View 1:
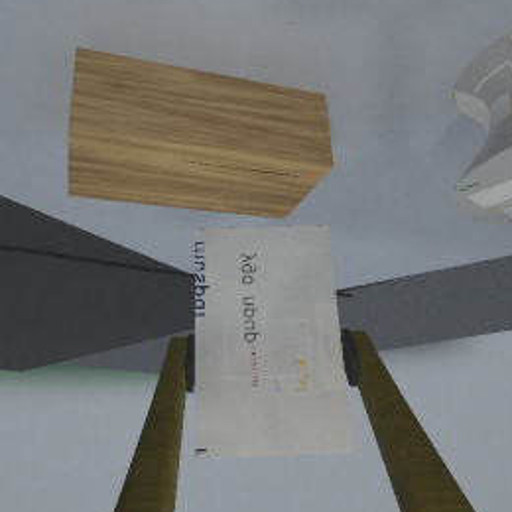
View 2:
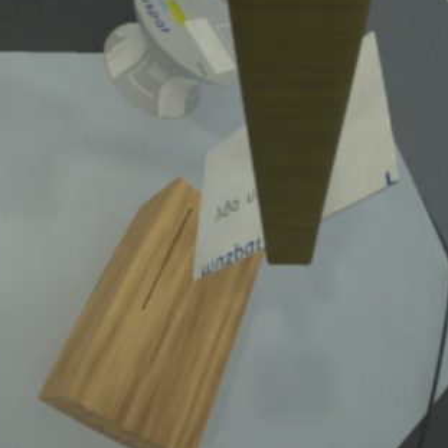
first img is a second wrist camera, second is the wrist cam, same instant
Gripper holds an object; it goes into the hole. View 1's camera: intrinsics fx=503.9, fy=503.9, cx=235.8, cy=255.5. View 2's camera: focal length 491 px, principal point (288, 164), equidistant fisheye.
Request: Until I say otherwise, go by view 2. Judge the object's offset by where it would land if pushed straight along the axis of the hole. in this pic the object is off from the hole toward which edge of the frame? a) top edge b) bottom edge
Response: a
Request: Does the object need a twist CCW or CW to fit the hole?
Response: It needs an 18° twist CW.
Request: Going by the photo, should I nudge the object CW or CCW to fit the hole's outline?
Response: Nudge it 18° CW.
